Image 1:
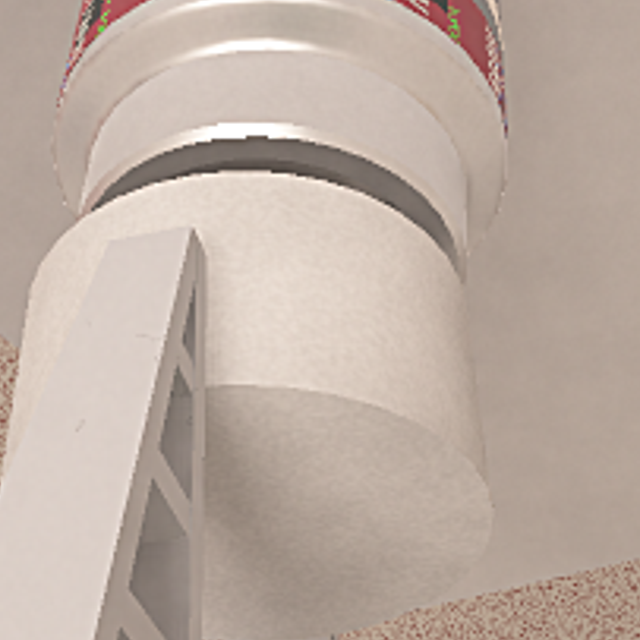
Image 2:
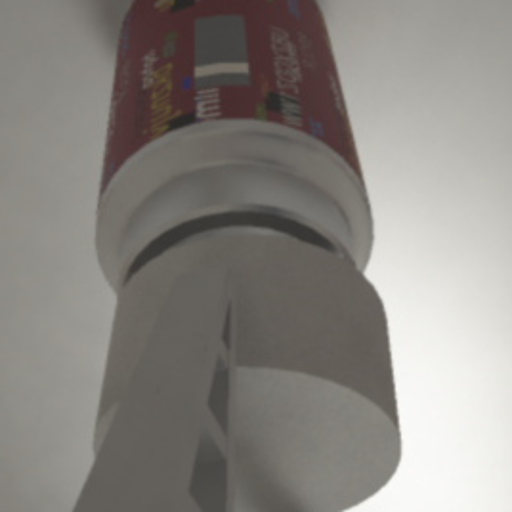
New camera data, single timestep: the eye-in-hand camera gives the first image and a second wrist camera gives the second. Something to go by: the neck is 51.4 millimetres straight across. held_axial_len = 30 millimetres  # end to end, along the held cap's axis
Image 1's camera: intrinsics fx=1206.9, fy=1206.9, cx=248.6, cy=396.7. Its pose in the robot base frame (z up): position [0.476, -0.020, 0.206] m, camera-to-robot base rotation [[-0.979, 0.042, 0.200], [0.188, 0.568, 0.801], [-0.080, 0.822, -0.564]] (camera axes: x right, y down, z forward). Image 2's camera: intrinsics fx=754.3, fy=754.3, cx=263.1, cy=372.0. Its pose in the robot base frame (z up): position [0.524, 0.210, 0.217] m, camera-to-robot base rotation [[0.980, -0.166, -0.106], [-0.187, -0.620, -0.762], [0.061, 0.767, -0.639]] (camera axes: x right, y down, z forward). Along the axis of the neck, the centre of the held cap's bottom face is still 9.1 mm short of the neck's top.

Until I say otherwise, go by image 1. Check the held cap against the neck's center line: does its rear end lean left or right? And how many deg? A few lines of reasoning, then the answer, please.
Leading end at (247, 332)
20 mm back along its center line: (245, 463)
If it were straight, that would be at (233, 467)
The difference has a component of 11.6 px right
At about 8.51 px/mm, that's 11.6 / 8.51 = 1.4 mm
Its rear end leans asin(1.4 / 20) = 4° that way, so its leading end points left
Answer: right, 4 deg
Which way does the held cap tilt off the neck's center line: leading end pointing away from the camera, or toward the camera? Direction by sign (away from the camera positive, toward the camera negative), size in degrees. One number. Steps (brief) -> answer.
If it were straight, the held cap would be seen about 53° from end-on
It's seen about 50° from end-on
Its rear end leans 53 - 50 = 3° toward the camera, so its leading end points away from the camera
Answer: 3
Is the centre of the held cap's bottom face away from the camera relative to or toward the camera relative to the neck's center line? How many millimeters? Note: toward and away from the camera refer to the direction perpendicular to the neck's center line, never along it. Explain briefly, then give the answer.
Image 1: leading end at (247, 332), neck at (268, 276)
Image 2: leading end at (250, 334), neck at (239, 304)
Let g be the gap along the axis, d the offset away from image 1's camera, and s the offset to the right in image 1
s ≈ -2.0 mm
In image 1 it looks 7.4 mm out along the axis: 0.77 g + 0.64 d + 0.01 s = 7.4
In image 2 it looks 6.1 mm out along the axis: 0.71 g - 0.71 d - 0.05 s = 6.1
Solving: g = 9.1 mm, d = 0.6 mm
Answer: away, 0.6 mm
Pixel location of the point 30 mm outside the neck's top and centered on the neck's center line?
(250, 472)
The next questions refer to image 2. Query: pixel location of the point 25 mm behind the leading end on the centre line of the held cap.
(248, 438)
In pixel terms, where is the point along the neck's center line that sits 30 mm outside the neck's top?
(245, 418)
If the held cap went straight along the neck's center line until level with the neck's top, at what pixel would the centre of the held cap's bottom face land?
(248, 302)
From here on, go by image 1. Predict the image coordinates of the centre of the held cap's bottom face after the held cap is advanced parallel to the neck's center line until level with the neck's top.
(252, 277)
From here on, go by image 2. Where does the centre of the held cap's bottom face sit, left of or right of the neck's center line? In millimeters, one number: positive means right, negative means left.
2.1
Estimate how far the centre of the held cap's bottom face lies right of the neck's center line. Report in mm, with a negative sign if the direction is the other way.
2.1
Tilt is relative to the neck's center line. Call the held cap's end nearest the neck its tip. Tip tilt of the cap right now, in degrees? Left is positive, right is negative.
-4°
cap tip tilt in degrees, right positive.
4
